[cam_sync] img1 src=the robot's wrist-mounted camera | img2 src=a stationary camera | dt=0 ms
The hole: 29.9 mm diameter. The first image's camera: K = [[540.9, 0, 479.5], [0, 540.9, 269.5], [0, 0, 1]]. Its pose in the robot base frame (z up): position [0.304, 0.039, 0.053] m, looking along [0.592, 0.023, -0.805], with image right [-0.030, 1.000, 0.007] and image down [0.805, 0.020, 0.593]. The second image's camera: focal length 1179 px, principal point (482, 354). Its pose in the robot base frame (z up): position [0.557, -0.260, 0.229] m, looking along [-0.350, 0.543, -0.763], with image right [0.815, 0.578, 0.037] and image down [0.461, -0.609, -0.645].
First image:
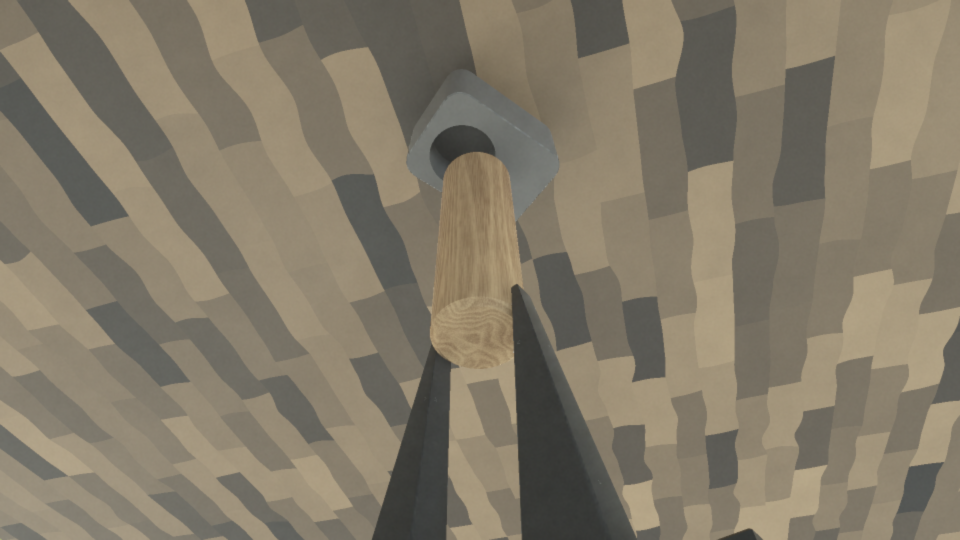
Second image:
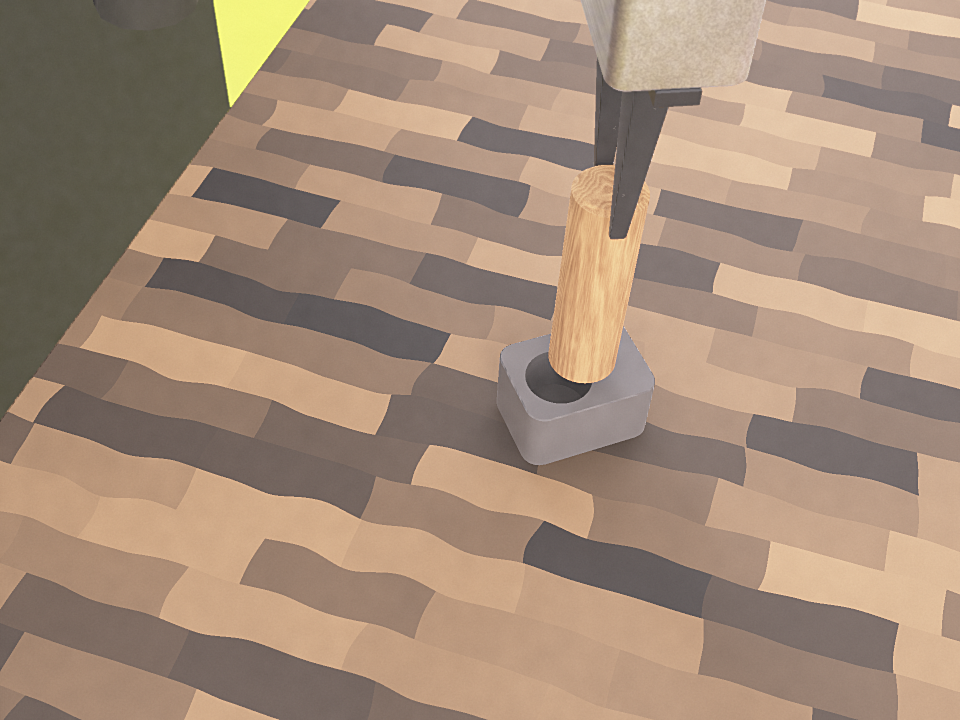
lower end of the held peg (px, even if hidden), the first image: (476, 181)
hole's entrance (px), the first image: (462, 157)
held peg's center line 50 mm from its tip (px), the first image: (477, 244)
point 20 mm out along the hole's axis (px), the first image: (461, 177)
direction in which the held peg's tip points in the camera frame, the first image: [-0.01, -0.60, 0.80]
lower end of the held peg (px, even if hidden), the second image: (581, 359)
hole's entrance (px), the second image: (558, 376)
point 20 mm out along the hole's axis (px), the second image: (562, 347)
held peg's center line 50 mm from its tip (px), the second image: (595, 280)
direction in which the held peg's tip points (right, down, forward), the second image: [-0.05, 0.65, 0.76]
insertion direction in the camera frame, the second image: [-0.04, 0.65, 0.76]
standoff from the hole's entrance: 10.2 mm
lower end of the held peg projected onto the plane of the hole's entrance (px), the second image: (579, 374)
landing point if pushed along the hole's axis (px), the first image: (476, 170)

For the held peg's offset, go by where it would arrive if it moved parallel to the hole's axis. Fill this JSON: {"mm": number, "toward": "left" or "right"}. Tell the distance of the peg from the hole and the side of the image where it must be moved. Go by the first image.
{"mm": 6.5, "toward": "left"}

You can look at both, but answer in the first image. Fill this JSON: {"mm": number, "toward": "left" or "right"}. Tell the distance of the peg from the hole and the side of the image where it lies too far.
{"mm": 6.5, "toward": "right"}

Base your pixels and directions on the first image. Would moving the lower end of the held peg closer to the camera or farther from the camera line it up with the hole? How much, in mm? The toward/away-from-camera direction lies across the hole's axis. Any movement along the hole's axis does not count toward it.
closer, 6.6 mm

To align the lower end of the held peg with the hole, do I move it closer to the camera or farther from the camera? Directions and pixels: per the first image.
closer
